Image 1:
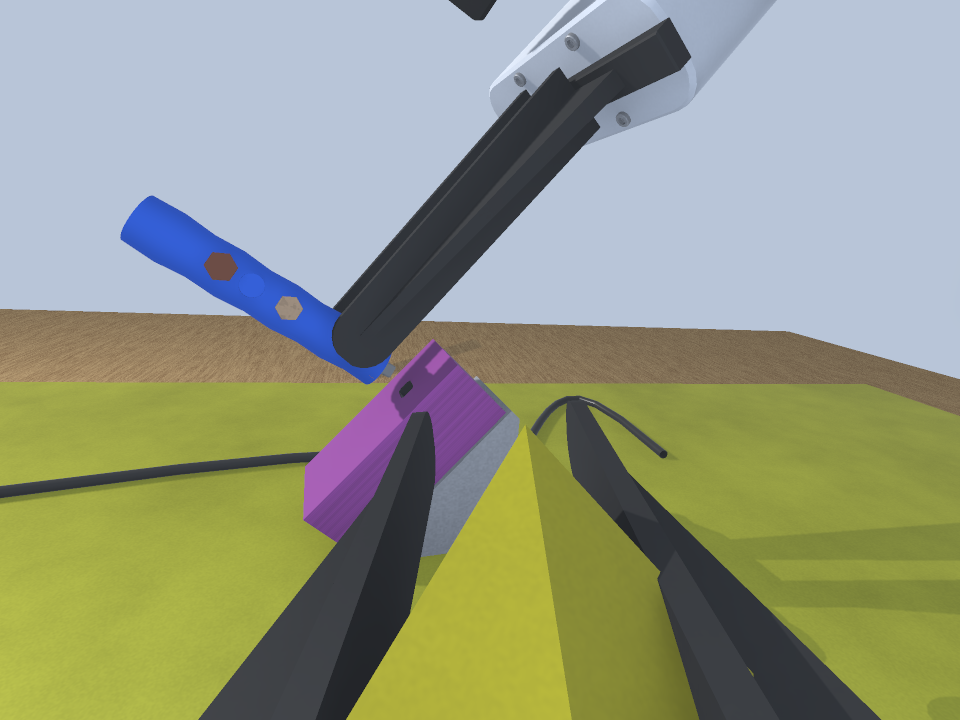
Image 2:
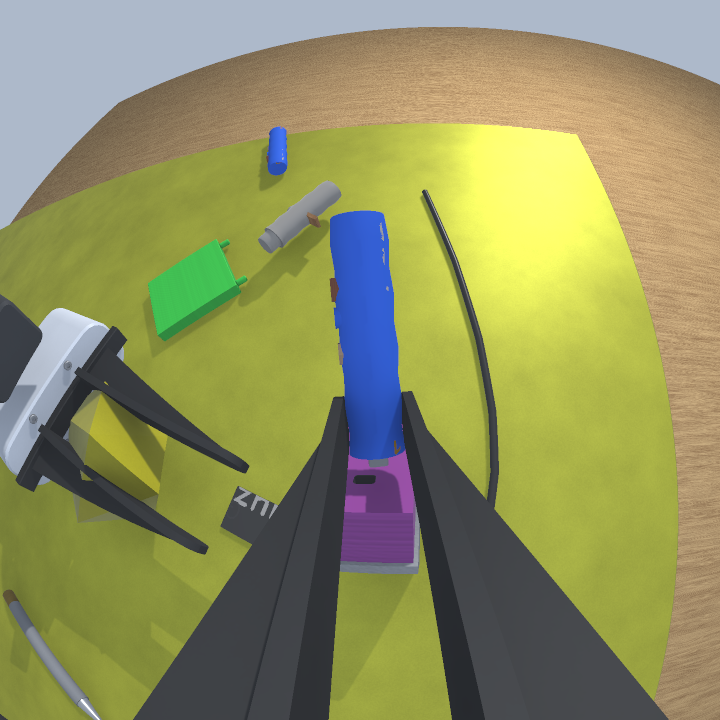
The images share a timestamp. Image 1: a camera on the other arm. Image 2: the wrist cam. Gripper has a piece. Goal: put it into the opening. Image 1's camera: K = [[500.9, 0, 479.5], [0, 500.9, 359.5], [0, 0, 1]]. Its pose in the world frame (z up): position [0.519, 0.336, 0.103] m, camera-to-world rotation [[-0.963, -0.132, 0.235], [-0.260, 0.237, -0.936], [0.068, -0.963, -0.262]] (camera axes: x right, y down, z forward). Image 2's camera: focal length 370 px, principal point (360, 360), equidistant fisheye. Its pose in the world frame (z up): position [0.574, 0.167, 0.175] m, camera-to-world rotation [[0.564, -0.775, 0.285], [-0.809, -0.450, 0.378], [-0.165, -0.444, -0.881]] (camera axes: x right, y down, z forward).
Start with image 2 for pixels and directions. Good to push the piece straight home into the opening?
Not yet. Swing the piece's tail end 10° toward the viewer, pivoting on its tip. Twist it 13° clockwise, as seen from its tail end. Move the piece 5.1 mm to the left and 1.1 mm away from the viewer. Then guide it straight in.

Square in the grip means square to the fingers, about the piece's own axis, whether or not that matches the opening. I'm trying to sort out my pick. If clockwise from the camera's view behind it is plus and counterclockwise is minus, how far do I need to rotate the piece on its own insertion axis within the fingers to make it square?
5°

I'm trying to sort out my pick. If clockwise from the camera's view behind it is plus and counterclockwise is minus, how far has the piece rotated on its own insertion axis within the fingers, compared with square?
-5°

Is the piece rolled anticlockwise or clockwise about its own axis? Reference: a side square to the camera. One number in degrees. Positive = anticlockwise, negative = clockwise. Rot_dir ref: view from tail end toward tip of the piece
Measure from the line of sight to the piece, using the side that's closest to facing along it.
+5
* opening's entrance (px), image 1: (405, 389)
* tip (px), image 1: (390, 371)
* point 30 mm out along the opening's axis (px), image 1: (335, 325)
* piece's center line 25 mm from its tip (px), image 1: (323, 330)
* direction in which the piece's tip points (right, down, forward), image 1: [0.75, 0.51, 0.43]
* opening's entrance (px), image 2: (364, 479)
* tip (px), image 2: (378, 464)
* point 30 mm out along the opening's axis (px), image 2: (356, 398)
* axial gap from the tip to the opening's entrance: 6.2 mm
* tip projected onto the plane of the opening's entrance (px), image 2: (379, 479)
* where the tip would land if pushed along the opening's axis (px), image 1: (403, 383)
